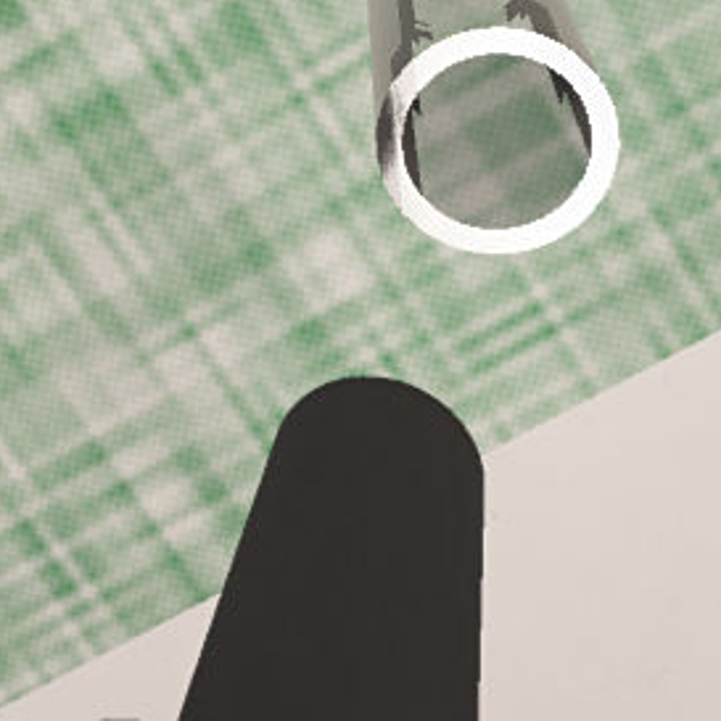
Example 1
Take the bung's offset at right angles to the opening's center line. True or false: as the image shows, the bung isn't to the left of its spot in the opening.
False

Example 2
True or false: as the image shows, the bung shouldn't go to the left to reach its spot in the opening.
True

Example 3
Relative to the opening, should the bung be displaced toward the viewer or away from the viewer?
Toward the viewer

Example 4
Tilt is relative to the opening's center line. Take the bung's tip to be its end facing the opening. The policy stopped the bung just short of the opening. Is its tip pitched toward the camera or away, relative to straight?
Its tip is pitched away from the camera.

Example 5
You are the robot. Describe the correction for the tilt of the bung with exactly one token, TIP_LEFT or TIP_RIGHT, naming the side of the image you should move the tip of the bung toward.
TIP_LEFT

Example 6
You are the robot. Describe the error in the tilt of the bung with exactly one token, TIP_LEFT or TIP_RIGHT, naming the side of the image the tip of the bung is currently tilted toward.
TIP_RIGHT
